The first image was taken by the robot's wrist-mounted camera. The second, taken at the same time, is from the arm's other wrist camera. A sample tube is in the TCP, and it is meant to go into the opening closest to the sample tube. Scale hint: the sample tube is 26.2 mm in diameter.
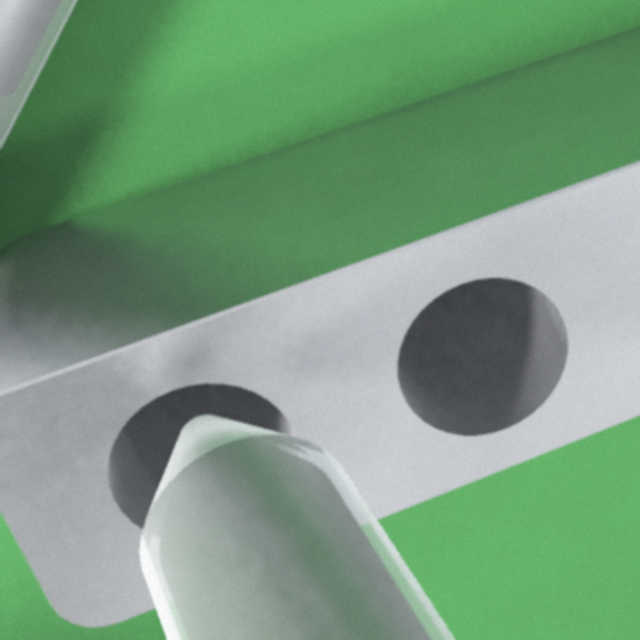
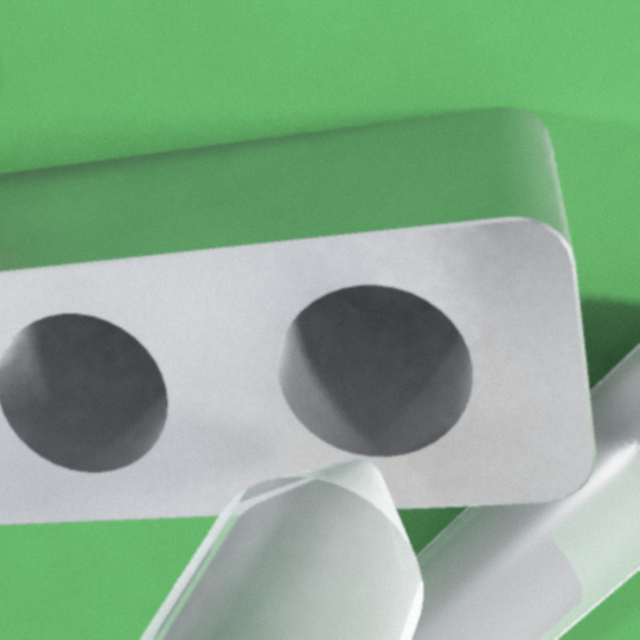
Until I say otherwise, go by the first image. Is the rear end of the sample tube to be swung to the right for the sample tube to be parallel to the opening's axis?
no
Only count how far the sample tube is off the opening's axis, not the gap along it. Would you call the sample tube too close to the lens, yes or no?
Yes
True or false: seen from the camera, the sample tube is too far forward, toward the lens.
True
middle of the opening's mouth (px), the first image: [204, 465]
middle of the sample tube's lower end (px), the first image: [203, 436]
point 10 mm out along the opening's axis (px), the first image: [210, 503]
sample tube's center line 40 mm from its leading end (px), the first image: [291, 611]
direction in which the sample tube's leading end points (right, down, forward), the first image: [-0.45, -0.35, 0.82]
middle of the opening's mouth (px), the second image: [373, 372]
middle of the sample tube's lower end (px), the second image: [359, 480]
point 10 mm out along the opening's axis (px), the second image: [368, 406]
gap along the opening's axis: 11 mm
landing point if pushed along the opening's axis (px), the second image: [364, 442]
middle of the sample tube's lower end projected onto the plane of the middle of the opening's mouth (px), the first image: [198, 398]
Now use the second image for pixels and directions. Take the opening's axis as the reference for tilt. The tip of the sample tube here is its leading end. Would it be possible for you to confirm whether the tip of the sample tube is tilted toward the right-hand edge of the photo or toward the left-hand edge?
It is tilted toward the right-hand edge.
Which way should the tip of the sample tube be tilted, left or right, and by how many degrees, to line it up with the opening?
Left, 9 degrees
